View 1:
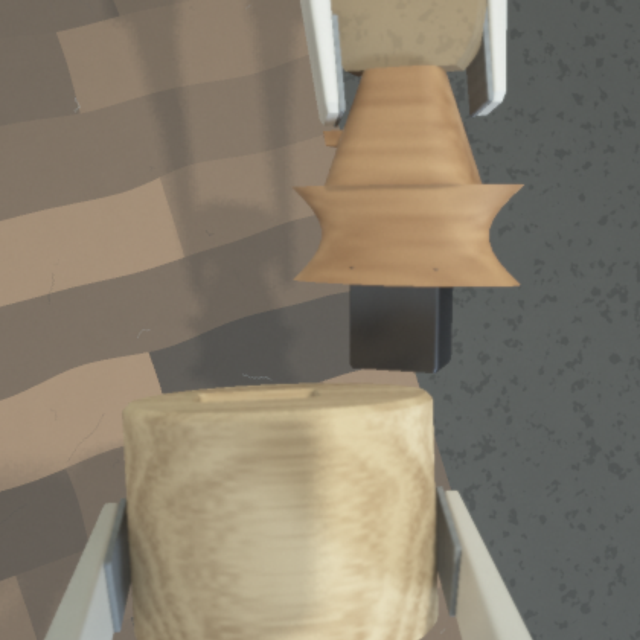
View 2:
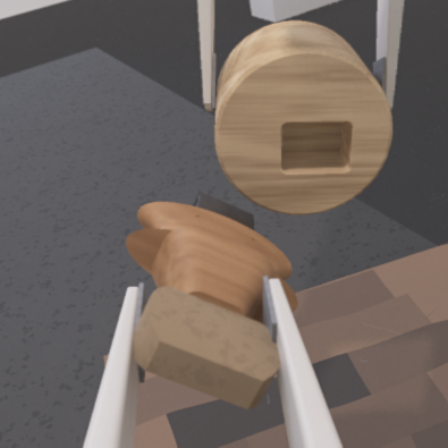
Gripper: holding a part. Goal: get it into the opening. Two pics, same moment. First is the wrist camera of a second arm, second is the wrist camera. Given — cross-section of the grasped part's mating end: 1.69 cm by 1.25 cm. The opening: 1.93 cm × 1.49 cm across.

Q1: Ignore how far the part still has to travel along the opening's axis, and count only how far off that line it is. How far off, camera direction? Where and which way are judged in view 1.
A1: 23.3 mm too far from the camera.

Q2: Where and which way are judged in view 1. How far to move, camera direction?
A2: 23.3 mm toward the camera.

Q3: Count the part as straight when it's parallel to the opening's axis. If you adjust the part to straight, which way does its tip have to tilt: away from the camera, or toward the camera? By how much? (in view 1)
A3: Toward the camera, 7 degrees

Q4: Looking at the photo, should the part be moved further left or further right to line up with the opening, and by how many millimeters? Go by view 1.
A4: Further left, 25.5 mm

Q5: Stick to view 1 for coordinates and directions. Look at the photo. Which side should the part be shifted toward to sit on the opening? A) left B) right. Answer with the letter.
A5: A

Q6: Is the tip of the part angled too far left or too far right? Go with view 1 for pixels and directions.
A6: Too far left

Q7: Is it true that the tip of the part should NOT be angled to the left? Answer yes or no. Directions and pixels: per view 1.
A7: yes
